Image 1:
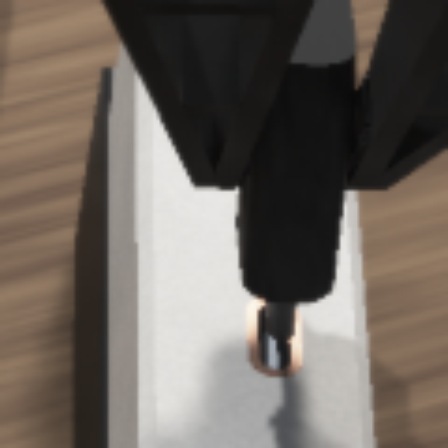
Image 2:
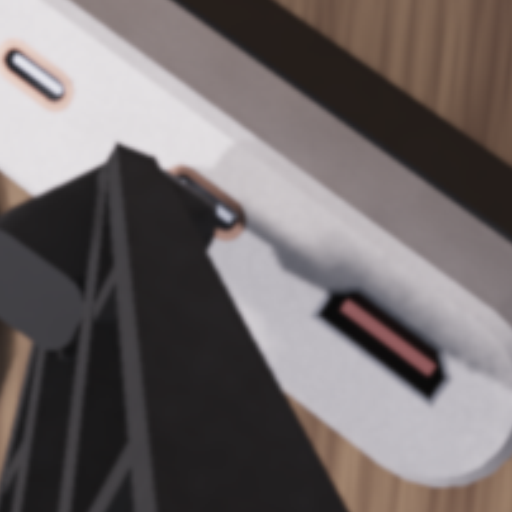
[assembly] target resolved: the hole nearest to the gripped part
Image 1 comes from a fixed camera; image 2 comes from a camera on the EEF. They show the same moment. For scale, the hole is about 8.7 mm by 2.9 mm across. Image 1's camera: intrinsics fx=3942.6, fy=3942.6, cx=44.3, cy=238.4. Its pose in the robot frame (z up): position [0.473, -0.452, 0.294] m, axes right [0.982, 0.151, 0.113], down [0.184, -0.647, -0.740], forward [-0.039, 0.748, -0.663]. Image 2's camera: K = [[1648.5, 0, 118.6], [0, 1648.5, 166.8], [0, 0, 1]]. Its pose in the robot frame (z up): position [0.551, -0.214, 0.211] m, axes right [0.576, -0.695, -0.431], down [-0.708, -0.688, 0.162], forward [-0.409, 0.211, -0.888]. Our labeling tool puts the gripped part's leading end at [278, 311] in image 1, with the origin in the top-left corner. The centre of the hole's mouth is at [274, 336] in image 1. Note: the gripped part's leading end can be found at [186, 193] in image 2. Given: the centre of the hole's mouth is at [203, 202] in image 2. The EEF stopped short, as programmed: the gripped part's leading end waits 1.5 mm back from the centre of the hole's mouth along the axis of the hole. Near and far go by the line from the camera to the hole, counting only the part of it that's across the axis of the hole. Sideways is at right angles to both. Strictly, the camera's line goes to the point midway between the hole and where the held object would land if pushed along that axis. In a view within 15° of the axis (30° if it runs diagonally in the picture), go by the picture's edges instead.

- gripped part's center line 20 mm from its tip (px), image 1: [295, 146]
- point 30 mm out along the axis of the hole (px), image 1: [326, 85]
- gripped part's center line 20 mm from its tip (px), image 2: [98, 244]
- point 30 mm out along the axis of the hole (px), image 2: [76, 262]
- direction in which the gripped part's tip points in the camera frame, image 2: [0.46, -0.23, 0.86]
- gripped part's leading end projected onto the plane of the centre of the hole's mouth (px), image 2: [191, 190]
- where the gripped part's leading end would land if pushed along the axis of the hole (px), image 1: [276, 323]

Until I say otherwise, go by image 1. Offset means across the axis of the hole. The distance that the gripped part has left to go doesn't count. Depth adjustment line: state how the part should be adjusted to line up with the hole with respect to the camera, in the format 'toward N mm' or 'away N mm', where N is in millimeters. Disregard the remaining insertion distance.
toward 1.8 mm

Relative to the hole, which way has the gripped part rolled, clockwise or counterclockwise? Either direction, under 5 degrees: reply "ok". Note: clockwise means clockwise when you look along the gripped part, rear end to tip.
ok

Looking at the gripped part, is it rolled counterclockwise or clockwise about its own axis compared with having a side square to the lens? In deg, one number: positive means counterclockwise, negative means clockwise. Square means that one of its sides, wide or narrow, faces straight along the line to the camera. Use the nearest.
8

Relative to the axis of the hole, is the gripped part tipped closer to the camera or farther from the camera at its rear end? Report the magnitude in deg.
2 degrees closer

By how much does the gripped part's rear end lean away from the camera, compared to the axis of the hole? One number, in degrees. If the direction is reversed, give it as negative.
-2

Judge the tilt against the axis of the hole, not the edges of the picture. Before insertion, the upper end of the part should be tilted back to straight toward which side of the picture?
Right

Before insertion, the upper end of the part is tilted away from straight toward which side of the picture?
Left

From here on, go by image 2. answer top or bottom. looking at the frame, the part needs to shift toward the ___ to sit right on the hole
bottom

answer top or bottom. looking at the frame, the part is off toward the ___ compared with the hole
top

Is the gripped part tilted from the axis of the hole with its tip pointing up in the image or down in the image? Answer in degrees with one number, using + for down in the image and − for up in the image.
-3
